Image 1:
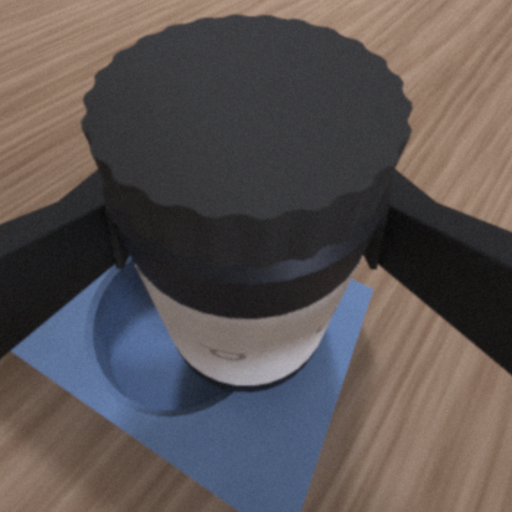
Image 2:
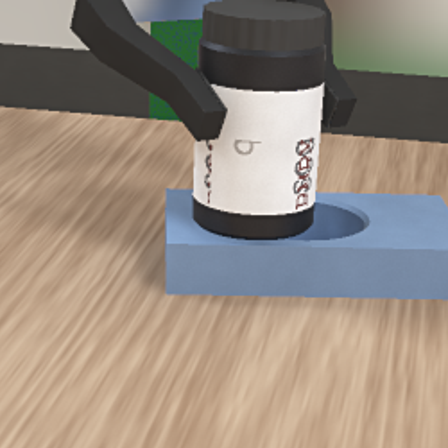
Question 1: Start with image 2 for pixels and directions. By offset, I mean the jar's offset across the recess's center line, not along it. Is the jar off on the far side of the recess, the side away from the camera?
No

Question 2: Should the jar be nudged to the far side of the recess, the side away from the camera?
Yes

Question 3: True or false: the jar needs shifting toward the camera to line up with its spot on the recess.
False

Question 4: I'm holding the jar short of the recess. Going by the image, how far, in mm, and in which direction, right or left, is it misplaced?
19.6 mm, left

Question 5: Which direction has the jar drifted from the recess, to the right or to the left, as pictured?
It has drifted to the left.
